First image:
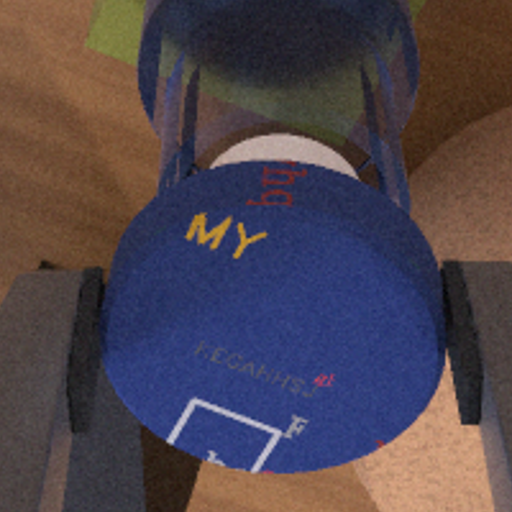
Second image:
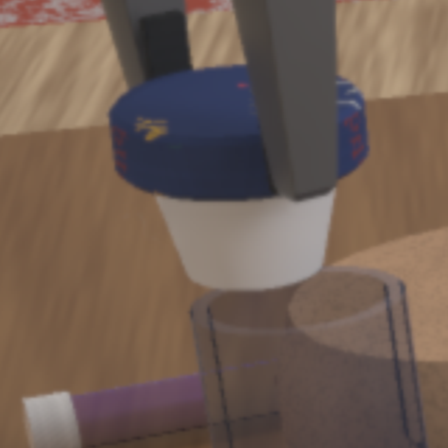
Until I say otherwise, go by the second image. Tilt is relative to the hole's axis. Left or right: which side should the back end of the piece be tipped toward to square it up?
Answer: Left
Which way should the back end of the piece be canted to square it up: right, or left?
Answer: It should be canted left.
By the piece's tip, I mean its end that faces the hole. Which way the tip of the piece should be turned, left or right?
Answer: It should be turned to the right.
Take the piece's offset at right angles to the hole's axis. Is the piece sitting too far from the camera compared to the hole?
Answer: No
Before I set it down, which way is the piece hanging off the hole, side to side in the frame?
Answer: Left
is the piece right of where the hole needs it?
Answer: no
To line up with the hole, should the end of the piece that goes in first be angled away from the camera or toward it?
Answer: toward
